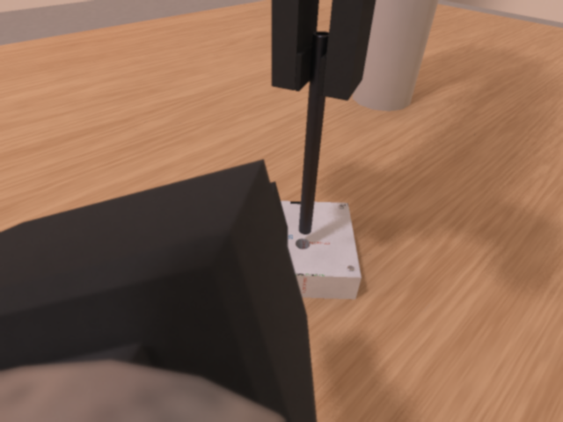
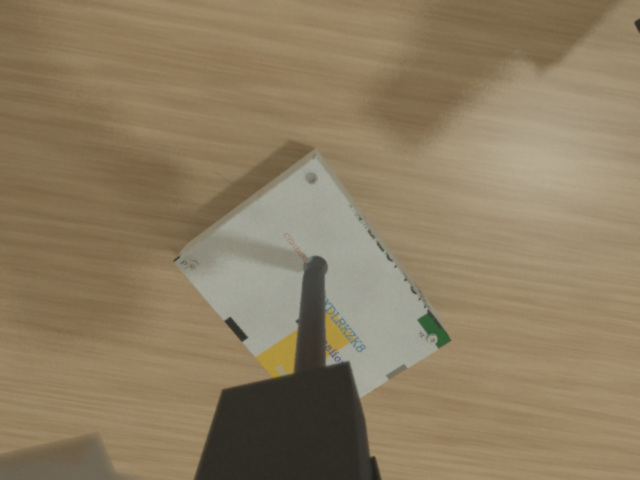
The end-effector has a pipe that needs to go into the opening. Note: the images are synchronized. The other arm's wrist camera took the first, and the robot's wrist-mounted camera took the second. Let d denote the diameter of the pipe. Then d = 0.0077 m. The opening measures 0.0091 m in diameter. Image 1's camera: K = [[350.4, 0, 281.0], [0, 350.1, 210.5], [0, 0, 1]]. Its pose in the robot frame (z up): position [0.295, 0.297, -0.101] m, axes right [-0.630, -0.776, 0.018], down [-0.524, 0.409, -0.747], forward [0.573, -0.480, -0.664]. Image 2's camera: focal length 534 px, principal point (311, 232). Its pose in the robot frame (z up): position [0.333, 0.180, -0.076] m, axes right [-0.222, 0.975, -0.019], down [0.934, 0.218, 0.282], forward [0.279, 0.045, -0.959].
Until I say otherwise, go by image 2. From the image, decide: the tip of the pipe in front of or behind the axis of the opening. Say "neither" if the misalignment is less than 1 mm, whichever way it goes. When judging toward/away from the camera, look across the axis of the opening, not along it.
neither
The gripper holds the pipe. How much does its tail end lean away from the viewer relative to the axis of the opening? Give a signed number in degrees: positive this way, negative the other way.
0
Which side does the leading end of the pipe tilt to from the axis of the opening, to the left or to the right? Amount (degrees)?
0 degrees
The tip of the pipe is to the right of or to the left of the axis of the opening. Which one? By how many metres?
0.0004 m left
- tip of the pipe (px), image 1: (305, 230)
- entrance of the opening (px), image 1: (302, 243)
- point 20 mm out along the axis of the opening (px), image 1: (304, 219)
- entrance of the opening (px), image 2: (315, 267)
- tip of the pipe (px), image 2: (313, 277)
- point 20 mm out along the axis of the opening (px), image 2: (314, 288)
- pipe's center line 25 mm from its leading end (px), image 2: (312, 308)
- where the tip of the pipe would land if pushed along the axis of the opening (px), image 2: (314, 266)
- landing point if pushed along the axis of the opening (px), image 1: (303, 243)
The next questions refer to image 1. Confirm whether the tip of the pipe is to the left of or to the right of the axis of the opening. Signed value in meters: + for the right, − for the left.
0.0007
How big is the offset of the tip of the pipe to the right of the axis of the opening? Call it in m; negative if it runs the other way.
0.0007
